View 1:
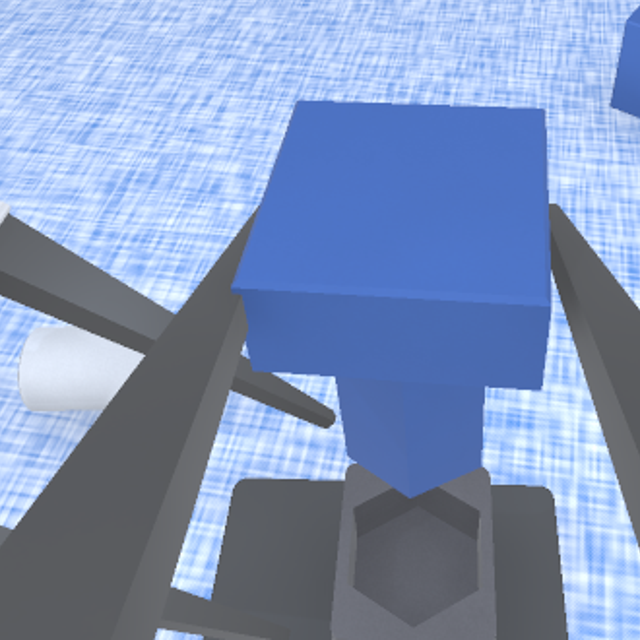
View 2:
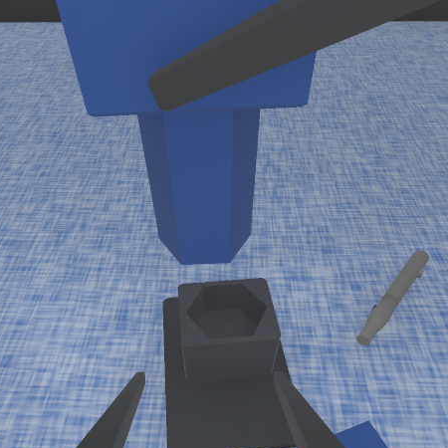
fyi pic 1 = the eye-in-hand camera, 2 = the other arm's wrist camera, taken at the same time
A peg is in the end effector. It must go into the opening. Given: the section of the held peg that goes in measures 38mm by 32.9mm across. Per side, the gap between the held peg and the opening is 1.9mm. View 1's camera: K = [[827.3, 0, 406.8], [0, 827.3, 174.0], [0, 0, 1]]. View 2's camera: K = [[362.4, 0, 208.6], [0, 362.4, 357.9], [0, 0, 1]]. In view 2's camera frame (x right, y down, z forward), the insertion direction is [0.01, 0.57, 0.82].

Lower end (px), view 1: (417, 427)
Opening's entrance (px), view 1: (415, 546)
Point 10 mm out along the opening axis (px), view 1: (415, 530)
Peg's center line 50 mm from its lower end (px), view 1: (411, 296)
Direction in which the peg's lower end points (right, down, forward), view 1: [0.04, 0.75, 0.66]
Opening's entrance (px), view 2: (226, 309)
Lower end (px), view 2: (204, 236)
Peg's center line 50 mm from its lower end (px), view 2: (197, 97)
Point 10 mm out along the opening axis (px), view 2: (227, 295)
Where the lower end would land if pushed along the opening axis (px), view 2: (206, 310)
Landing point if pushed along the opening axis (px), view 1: (418, 509)
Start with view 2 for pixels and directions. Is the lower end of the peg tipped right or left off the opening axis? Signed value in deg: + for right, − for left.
1
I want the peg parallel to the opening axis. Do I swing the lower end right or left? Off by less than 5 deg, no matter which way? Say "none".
none
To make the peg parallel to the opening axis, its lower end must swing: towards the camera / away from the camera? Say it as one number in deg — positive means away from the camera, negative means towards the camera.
-1
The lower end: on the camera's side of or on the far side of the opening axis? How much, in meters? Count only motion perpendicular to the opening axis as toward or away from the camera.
Camera's side, 0.0007 m
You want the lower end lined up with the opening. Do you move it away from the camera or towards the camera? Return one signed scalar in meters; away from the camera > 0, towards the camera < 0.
0.0007
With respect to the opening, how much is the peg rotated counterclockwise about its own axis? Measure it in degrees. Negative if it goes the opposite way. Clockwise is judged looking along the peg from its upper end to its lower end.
-4
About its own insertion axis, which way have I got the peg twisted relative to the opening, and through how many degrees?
Clockwise, through 4 degrees.
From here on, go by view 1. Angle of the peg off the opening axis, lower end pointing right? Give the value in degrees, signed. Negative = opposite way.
1
